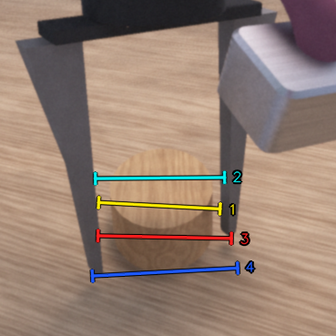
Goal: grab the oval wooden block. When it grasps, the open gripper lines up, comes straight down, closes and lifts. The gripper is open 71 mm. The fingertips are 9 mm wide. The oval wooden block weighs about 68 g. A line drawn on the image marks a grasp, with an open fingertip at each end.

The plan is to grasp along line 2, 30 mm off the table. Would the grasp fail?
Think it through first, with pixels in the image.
Open fingertips: [95, 178] and [224, 177]
Way in: clear.
Between the pads: nothing. They close 5 mm short of it.
Answer: Yes.
